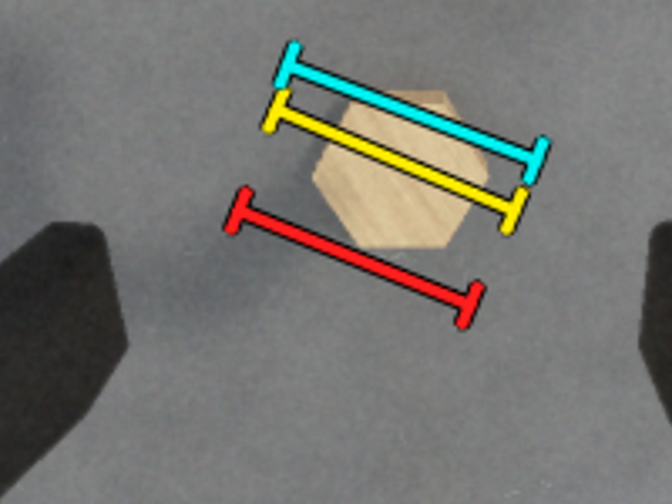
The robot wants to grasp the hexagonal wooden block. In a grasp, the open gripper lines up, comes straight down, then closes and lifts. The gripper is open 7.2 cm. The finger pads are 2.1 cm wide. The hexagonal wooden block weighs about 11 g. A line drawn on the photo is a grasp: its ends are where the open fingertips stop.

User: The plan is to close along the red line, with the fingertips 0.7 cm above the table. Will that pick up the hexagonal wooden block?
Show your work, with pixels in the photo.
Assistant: Open fingertips: (238, 210) and (469, 305)
Way in: clear.
The fingers overlap it by 0.5 cm from their tips.
They meet a corner or a slope.
That's too steep for friction to hold.
Answer: No.
